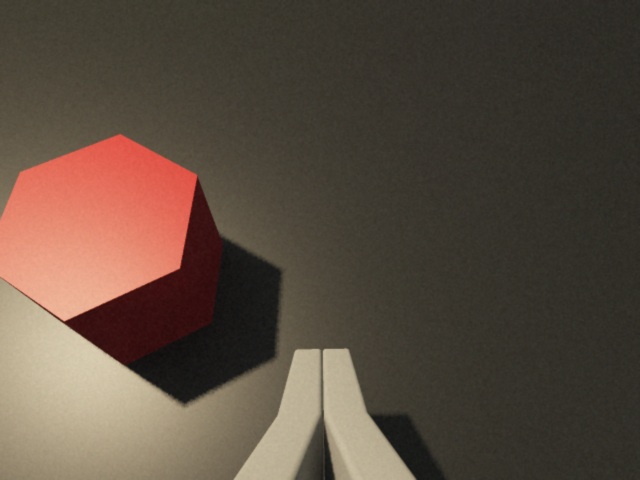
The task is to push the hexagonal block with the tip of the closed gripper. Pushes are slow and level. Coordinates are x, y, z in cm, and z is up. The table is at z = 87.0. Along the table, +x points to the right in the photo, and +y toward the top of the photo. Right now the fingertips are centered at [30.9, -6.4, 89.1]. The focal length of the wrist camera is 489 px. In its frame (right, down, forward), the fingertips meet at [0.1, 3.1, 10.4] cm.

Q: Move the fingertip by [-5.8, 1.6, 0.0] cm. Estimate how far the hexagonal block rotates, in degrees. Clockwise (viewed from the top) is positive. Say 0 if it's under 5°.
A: 30

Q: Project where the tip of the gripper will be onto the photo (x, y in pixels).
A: [70, 314]

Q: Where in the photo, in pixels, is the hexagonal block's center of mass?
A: [122, 252]
